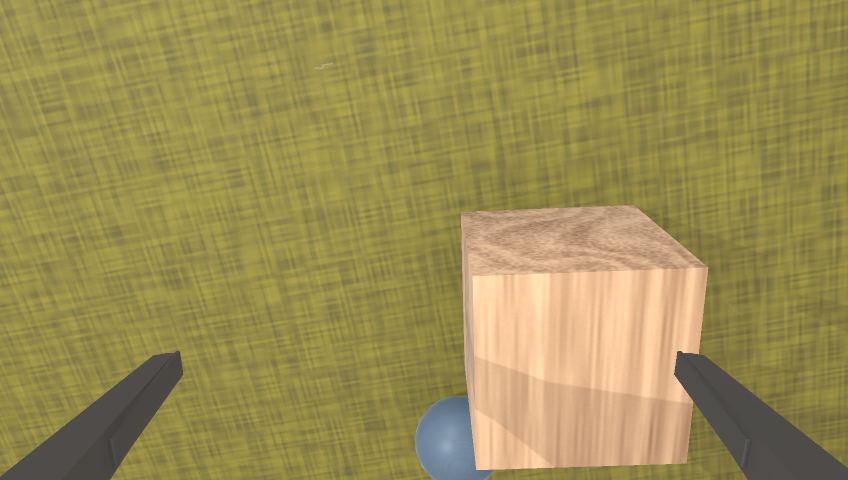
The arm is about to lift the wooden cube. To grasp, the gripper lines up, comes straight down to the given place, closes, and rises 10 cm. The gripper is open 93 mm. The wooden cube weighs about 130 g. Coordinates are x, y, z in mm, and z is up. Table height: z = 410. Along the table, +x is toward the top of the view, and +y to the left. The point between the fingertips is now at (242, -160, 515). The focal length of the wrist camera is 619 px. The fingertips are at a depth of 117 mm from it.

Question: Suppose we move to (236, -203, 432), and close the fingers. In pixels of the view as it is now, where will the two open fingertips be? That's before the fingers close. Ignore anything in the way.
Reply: (417, 247) and (710, 246)

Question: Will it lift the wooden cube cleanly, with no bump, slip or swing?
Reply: Yes

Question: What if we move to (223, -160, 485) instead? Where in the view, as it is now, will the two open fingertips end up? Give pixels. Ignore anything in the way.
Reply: (237, 367) and (618, 367)

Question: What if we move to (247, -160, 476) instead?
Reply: (239, 263) and (617, 263)

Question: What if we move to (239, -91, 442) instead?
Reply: (45, 246) and (352, 246)

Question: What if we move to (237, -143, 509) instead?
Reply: (113, 368) and (578, 368)

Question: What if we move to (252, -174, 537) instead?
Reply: (216, 377) and (840, 377)
